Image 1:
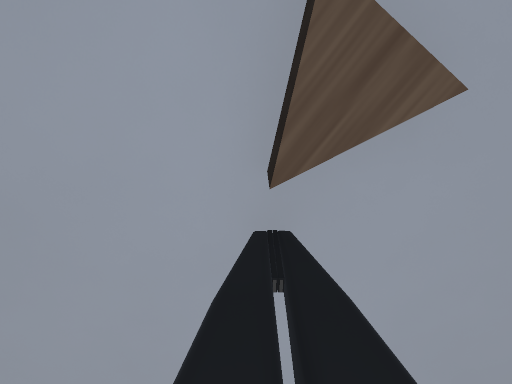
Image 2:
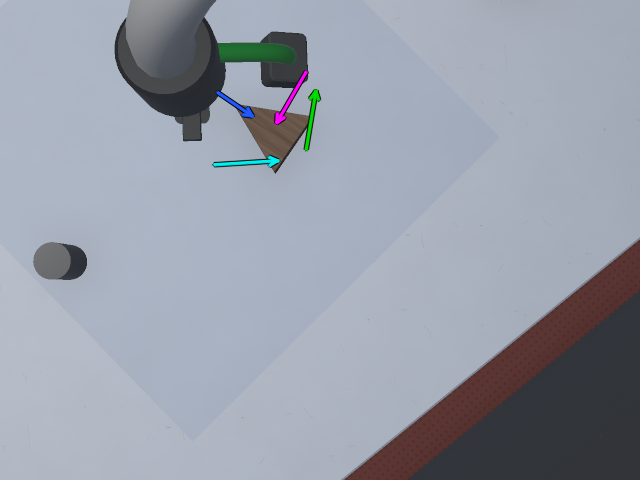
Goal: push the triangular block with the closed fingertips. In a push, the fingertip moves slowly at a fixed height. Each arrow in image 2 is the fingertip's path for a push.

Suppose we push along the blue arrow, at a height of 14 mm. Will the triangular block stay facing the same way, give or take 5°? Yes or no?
Yes
